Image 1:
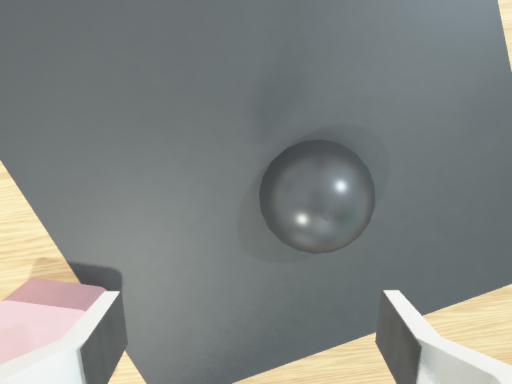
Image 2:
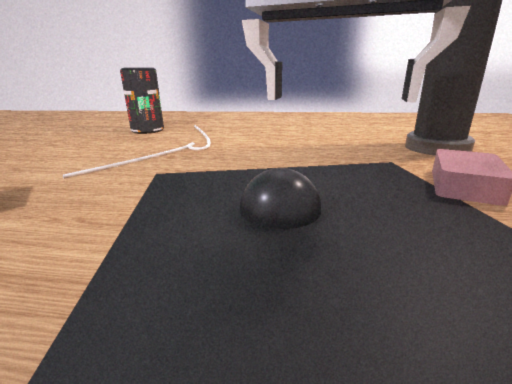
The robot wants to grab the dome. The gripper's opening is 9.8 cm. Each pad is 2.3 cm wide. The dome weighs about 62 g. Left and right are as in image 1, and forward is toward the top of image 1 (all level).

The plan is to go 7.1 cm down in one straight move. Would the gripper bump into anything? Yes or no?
Yes
